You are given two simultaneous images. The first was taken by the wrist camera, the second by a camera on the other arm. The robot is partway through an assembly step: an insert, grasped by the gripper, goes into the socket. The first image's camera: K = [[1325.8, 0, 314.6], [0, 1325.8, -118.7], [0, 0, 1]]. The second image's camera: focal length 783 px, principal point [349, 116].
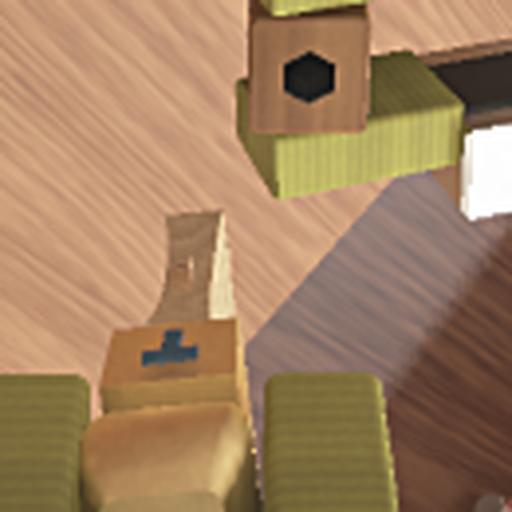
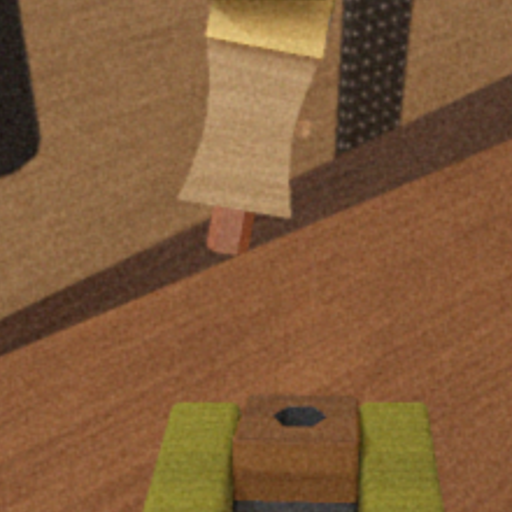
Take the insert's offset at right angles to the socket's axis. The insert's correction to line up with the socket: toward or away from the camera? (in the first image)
Toward
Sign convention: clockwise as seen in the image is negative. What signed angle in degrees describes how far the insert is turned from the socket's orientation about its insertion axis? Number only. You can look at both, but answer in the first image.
7.4
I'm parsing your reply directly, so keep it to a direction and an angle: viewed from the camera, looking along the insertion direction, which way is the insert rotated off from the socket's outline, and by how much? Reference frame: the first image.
counterclockwise 7.4°
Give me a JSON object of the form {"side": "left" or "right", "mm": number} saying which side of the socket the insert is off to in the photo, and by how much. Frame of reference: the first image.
{"side": "left", "mm": 13.7}
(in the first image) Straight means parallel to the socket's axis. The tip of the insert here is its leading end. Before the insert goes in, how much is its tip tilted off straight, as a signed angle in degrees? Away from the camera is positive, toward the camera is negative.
+9.7°
